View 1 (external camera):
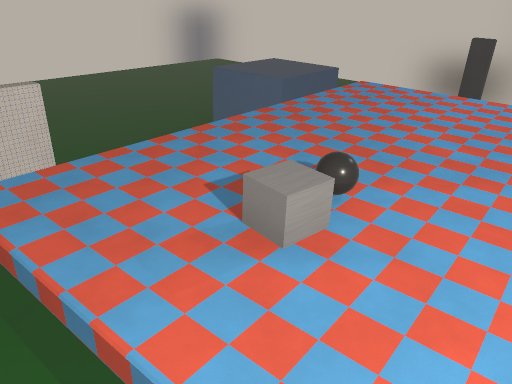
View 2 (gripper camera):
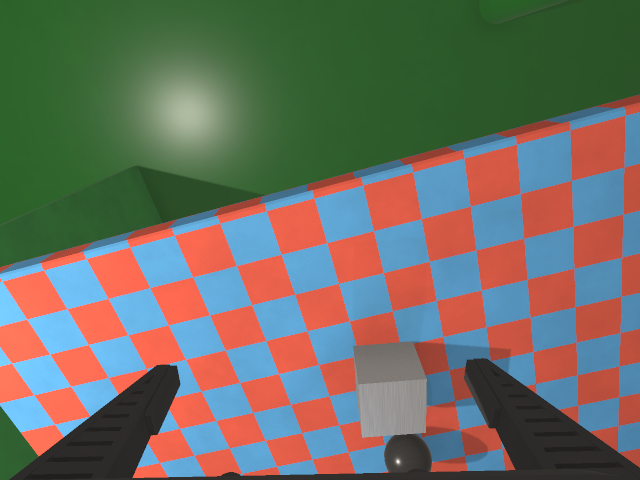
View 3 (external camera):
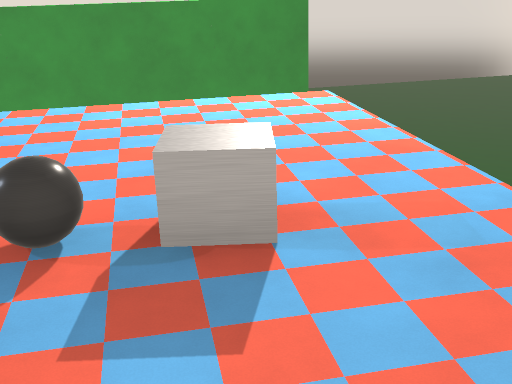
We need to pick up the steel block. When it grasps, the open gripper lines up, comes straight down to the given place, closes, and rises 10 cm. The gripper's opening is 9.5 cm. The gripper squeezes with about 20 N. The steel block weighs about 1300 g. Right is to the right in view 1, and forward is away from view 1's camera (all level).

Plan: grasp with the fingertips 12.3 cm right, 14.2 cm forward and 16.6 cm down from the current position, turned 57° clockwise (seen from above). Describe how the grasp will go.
It slips out as the fingers close.
